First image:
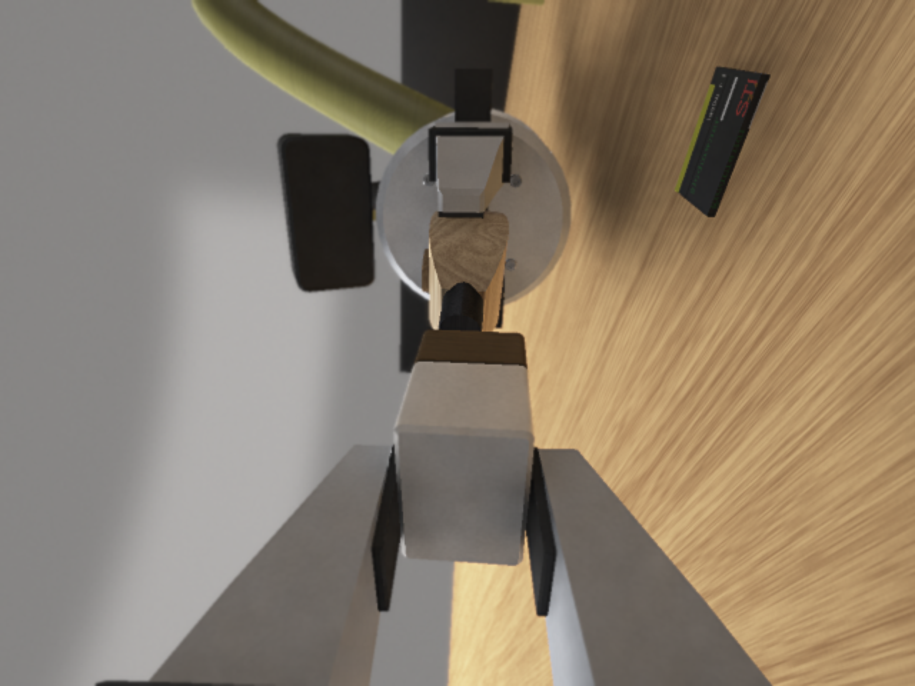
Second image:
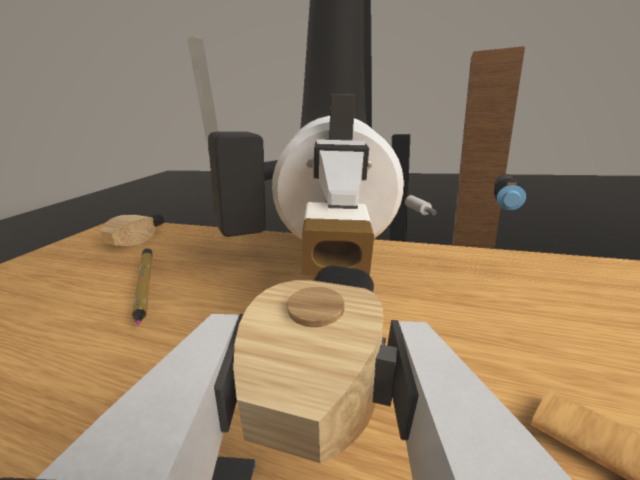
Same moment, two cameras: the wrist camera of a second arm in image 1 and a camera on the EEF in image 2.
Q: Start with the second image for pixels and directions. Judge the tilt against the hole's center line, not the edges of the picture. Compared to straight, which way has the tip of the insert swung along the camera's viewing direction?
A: Away from the camera

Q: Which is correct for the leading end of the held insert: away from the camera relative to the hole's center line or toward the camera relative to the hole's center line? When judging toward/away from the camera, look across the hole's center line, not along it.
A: toward

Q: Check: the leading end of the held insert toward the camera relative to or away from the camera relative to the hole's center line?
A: toward

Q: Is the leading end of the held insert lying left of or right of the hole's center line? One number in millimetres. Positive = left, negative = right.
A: -2.4

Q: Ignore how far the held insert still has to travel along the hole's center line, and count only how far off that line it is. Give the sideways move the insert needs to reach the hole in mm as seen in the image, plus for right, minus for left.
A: -2.4 mm

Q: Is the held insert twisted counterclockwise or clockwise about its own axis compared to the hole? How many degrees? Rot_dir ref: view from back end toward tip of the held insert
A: counterclockwise, 3°

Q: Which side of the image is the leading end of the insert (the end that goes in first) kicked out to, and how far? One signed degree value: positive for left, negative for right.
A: -16°

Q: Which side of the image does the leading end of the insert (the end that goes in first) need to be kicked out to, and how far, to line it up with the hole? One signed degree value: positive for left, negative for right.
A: 16°

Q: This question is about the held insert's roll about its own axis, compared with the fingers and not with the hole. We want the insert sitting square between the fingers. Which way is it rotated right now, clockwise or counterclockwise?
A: Right now it's rotated counterclockwise, by 3°.

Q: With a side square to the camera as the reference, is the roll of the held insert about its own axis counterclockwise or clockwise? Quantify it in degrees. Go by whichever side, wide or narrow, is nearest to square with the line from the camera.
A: counterclockwise, 19°
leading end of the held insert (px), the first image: (459, 341)
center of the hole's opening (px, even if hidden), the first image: (472, 390)
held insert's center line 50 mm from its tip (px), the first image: (470, 237)
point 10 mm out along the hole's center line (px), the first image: (474, 366)
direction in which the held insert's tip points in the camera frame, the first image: [-0.08, 0.69, -0.72]
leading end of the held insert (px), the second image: (345, 281)
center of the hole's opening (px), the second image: (336, 254)
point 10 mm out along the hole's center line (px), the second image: (337, 268)
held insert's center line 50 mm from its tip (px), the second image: (285, 417)
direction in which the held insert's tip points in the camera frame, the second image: [0.30, -0.43, 0.85]
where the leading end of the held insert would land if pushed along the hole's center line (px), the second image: (342, 244)
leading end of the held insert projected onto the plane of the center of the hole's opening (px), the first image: (450, 396)
